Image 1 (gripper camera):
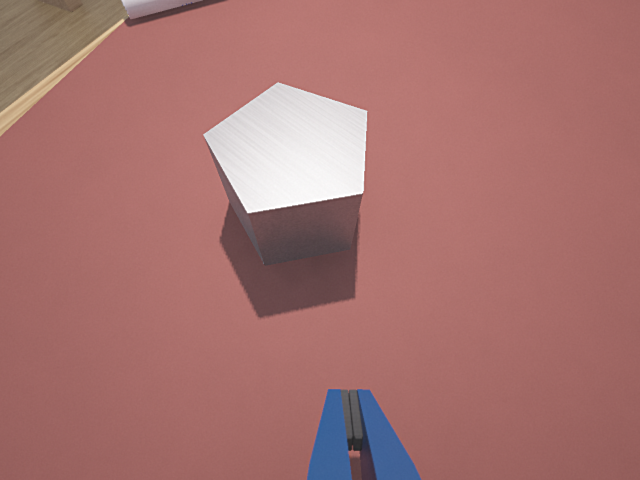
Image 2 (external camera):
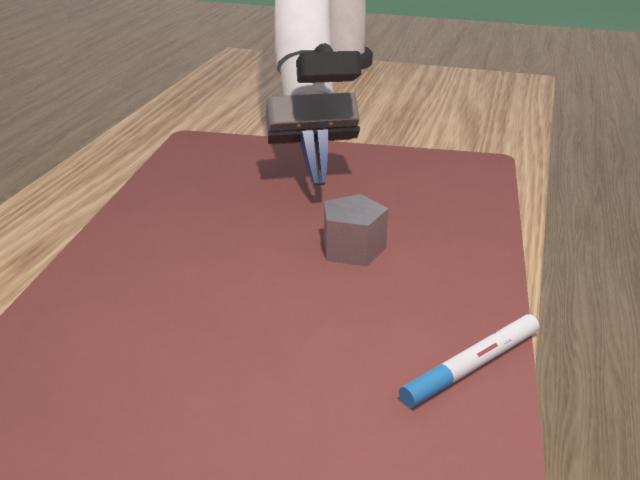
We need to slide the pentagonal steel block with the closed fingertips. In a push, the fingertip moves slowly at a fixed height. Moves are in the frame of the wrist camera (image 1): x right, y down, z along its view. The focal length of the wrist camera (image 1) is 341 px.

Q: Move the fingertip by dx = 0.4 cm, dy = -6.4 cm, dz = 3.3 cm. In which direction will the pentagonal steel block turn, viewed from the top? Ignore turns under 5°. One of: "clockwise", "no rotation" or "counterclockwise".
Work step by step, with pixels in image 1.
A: The push goes from [348, 395] to [351, 188].
In image 1, it goes mostly up.
The center of mass is at [295, 179]. Projected to the push's height, it's at [294, 165].
The push's line passes right of the center of mass.
Pushing up, right of the center of mass, turns it counterclockwise.
Answer: counterclockwise
